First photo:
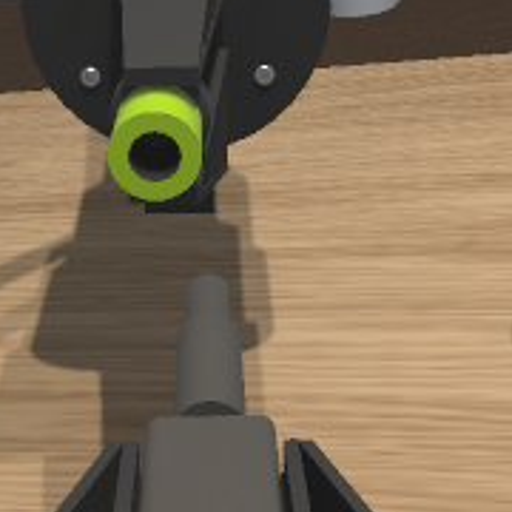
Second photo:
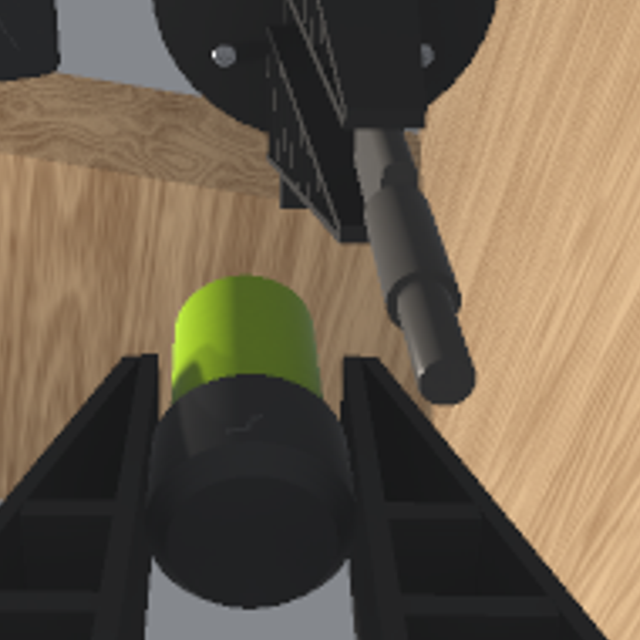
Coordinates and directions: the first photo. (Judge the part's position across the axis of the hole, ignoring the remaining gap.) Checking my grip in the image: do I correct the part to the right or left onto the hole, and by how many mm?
Left, 9 mm
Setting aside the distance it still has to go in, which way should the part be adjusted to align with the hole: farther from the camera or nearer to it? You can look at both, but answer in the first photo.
Nearer
